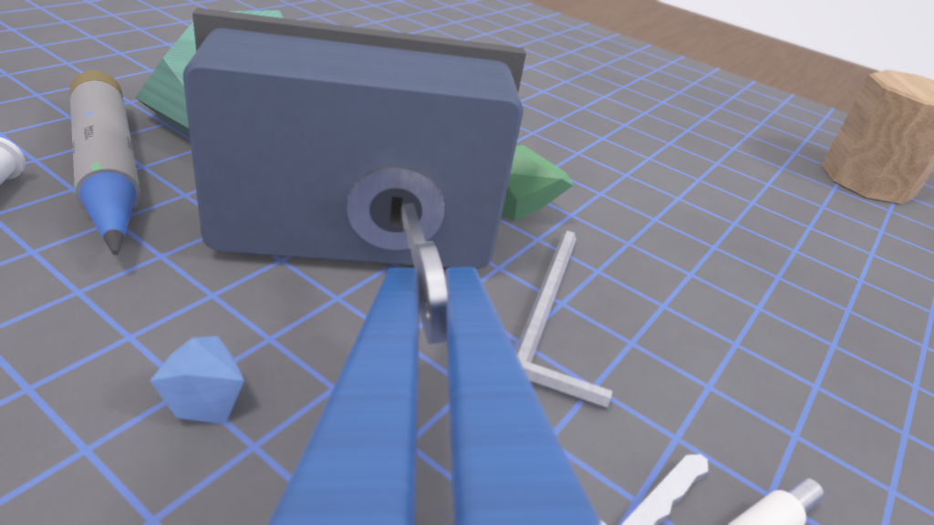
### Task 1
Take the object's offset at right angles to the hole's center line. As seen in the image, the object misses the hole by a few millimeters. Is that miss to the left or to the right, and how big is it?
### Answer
To the right, 3 mm
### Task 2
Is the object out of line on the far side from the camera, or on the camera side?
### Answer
On the camera side, 5 mm.
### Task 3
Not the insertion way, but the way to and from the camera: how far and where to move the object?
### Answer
5 mm farther from the camera
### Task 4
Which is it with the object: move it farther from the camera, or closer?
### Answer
Move it farther from the camera, 5 mm.
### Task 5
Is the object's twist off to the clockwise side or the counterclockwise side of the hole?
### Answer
counterclockwise
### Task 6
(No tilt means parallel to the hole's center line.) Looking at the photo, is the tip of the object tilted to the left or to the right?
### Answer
To the left.
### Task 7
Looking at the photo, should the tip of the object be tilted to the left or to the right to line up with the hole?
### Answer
To the right.
